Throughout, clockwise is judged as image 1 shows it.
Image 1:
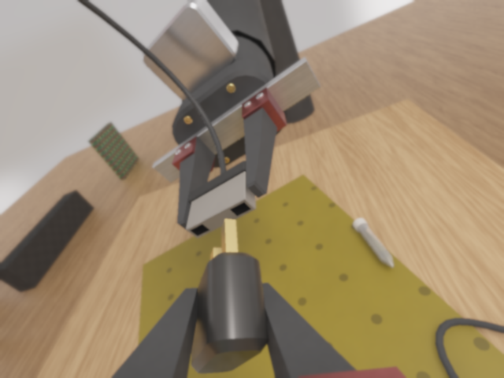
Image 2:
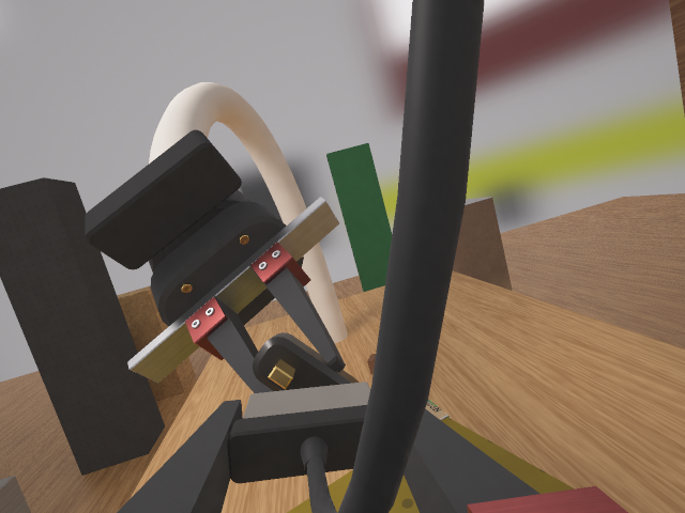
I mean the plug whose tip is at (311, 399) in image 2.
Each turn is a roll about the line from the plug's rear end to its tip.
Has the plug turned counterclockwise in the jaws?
no
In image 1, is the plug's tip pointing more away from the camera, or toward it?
away
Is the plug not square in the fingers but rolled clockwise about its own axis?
yes
